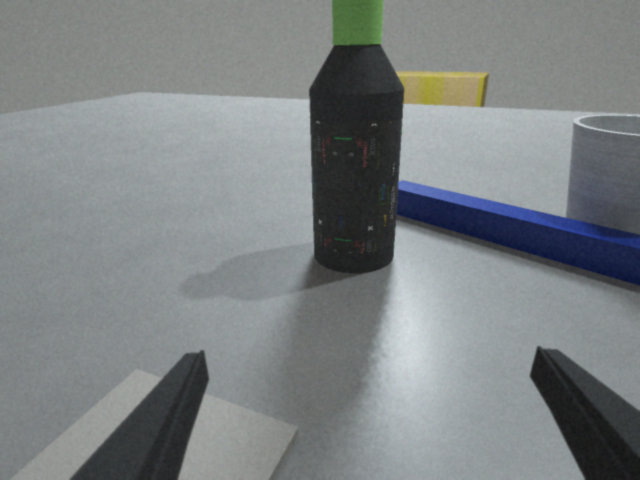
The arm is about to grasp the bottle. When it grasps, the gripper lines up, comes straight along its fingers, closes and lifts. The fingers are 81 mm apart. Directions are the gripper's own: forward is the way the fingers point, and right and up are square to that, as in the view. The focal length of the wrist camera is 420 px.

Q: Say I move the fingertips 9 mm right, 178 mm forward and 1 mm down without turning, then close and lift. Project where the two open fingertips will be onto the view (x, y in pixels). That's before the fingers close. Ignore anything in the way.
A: (291, 166) and (420, 163)

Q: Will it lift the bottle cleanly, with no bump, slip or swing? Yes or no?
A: Yes

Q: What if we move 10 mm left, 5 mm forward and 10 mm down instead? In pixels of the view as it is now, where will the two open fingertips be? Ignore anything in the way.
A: (178, 380) and (478, 377)

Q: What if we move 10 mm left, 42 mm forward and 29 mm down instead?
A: (218, 344) and (437, 342)

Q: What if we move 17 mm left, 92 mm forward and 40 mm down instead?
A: (230, 295) and (395, 293)

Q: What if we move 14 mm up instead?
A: (198, 319) and (544, 314)

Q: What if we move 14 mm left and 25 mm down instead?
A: (169, 433) and (462, 431)

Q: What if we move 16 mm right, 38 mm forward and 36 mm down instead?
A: (290, 365) and (511, 363)

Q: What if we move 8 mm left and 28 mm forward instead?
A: (203, 300) and (465, 297)

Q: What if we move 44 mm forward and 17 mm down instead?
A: (243, 315) and (468, 312)
